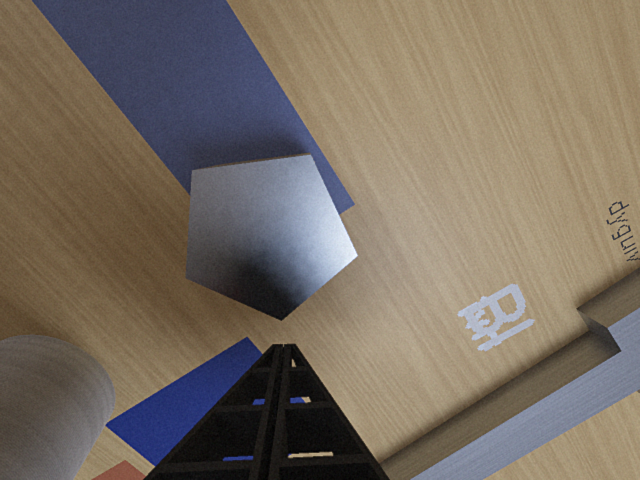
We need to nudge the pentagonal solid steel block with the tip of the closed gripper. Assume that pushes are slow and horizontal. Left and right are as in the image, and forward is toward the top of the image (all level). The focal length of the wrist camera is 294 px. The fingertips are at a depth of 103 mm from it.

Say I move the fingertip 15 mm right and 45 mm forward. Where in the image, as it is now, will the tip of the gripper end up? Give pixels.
(327, 225)

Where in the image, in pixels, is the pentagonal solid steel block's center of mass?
(272, 227)

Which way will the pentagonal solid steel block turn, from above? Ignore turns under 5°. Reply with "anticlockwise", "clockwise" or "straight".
anticlockwise
